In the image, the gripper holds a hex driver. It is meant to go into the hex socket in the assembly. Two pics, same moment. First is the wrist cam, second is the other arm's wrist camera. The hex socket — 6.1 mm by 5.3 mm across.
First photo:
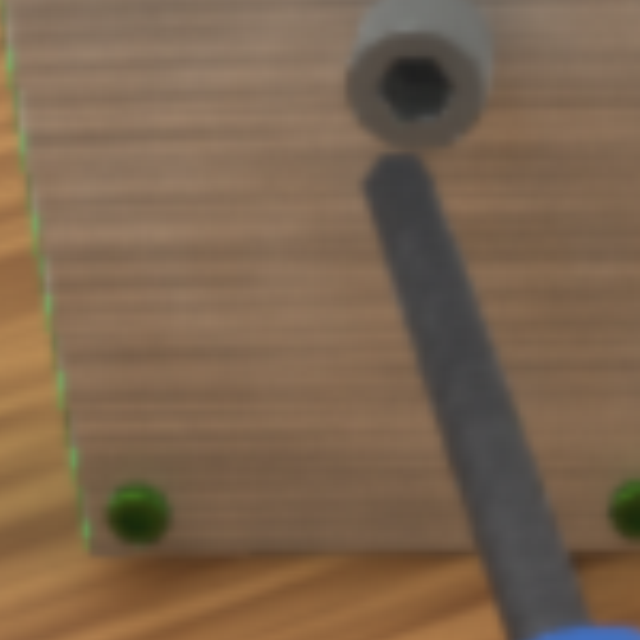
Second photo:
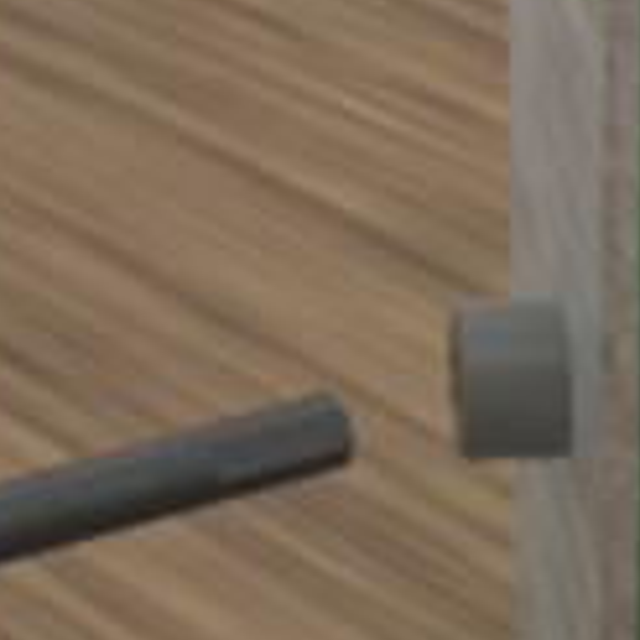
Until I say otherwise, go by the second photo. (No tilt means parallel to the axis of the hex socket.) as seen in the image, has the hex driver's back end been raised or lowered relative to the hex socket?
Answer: it's been lowered.

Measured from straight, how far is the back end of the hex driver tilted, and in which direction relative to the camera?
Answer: 12°, toward the camera

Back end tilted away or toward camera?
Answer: toward

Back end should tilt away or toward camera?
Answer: away

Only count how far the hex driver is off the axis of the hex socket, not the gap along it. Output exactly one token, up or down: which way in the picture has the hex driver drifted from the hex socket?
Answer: down

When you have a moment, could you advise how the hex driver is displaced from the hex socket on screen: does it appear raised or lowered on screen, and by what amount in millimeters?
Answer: Lowered, 2.8 mm

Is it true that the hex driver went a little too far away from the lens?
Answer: Yes

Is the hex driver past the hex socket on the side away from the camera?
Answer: Yes

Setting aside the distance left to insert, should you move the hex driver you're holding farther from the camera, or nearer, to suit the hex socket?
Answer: Nearer
